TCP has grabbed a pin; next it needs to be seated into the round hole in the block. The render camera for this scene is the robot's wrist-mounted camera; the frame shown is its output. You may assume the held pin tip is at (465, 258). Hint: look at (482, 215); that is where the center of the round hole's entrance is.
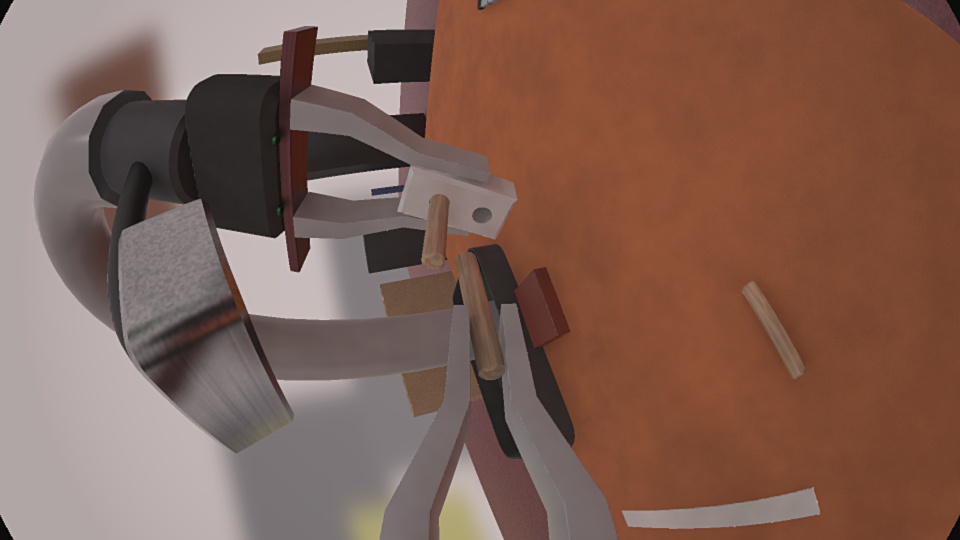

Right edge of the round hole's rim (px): (492, 215)
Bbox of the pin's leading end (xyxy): [457, 252, 473, 264]
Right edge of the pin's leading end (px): (473, 257)
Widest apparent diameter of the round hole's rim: 20 px
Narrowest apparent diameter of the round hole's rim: 16 px
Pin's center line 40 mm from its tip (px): (486, 348)
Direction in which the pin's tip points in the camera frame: [-0.18, -0.67, 0.72]
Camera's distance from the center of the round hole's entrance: 14.0 cm
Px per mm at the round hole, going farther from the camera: 2.0
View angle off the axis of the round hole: 35°
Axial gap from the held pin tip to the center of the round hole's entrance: 23.1 mm
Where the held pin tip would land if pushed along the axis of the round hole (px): (465, 221)
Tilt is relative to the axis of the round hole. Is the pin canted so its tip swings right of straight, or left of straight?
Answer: Left
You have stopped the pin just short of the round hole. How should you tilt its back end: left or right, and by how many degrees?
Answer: Left, 8°
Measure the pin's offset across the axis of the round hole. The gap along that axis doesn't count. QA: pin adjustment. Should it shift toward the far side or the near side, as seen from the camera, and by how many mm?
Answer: Near side, 2.6 mm
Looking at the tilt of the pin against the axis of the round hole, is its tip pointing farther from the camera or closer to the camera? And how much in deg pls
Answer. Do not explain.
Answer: Farther, 1°
